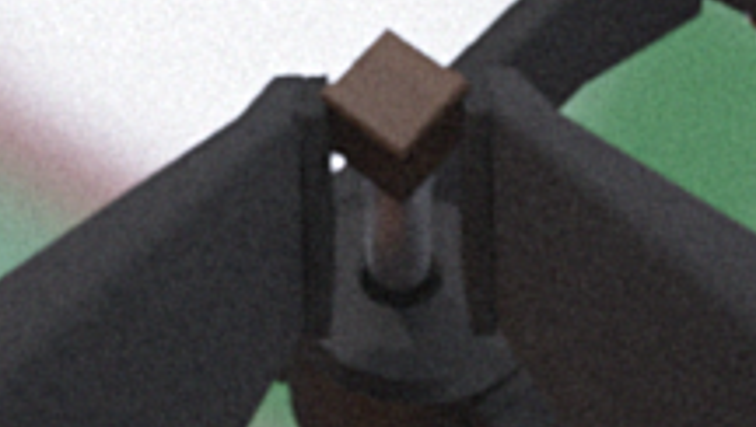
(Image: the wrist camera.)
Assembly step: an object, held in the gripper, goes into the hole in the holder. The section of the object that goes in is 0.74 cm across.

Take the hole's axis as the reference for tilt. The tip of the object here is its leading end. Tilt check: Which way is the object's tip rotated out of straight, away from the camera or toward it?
The tip is rotated 20.4° away from the camera.
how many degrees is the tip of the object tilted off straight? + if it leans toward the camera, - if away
-20.4°
